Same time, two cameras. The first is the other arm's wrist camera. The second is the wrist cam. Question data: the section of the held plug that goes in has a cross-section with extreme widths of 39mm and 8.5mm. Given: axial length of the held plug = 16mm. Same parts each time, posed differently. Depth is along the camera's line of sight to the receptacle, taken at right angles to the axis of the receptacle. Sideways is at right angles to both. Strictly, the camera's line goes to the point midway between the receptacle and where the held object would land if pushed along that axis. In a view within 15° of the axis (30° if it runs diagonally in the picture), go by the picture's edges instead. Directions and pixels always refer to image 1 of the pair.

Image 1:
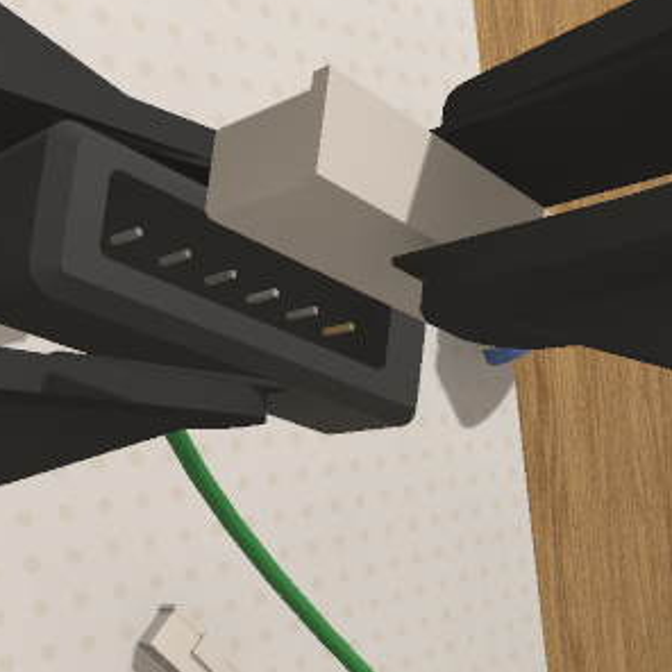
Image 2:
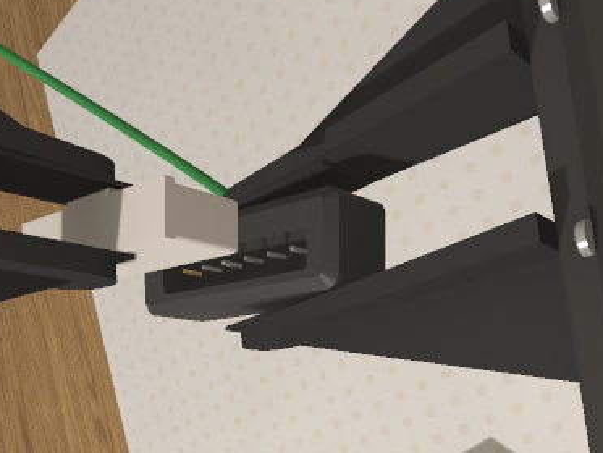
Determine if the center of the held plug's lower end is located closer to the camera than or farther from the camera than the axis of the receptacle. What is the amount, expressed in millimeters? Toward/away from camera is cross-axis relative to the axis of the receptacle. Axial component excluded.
0 mm
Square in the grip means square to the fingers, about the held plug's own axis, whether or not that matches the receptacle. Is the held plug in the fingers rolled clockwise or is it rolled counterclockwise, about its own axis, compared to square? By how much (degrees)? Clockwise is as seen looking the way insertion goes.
0°
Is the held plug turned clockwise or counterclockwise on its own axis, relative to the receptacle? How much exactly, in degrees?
0°
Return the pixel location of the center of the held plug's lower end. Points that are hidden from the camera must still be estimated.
(366, 253)
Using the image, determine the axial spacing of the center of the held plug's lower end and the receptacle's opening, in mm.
17 mm

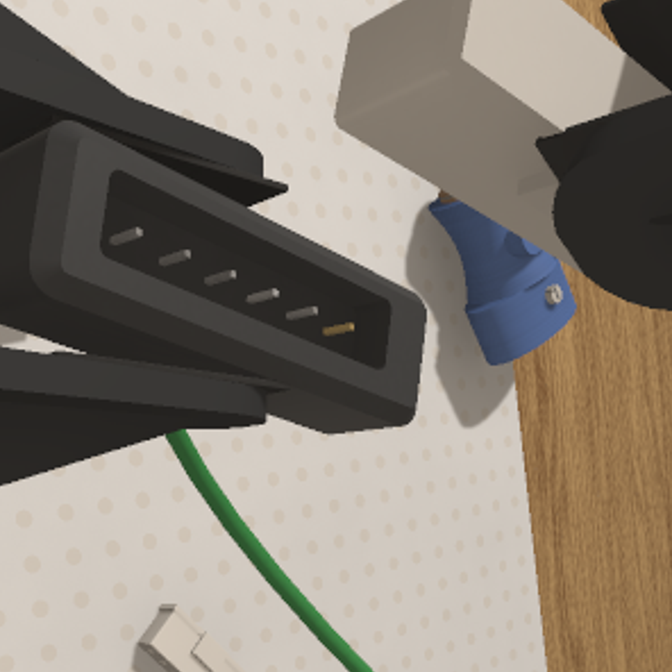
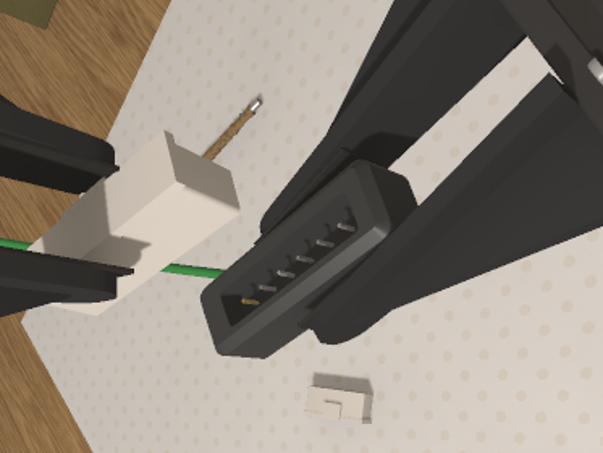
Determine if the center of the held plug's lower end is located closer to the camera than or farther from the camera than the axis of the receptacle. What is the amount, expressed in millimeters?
Farther, 1 mm
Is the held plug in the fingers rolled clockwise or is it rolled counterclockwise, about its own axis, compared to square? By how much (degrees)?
Counterclockwise, 21°
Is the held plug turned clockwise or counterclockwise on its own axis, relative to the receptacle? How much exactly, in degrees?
Clockwise, 3°
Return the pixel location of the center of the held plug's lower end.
(510, 183)
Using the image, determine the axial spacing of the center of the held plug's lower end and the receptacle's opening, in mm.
35 mm
